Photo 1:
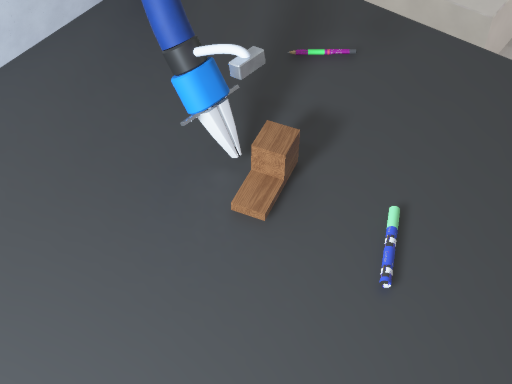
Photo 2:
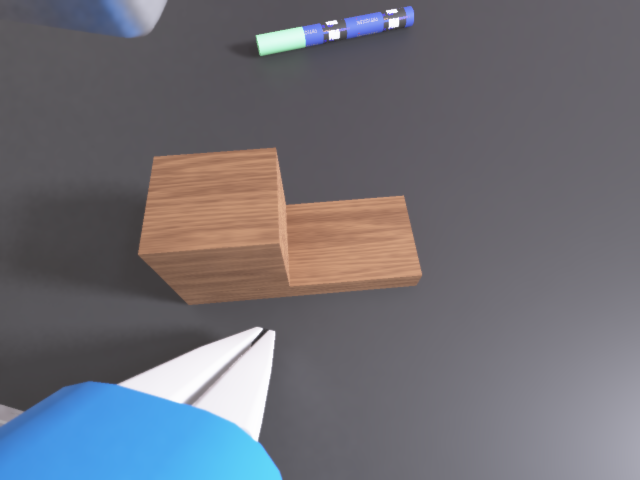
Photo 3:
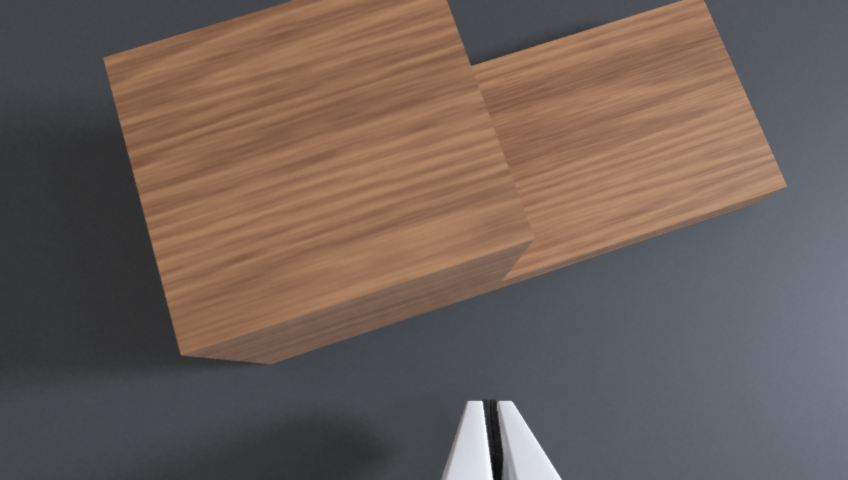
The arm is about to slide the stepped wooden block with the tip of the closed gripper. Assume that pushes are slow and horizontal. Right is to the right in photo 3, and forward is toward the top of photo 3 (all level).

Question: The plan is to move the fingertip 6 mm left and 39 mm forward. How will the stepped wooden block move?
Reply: It slides, and turns counterclockwise by about 5° (seen from above).
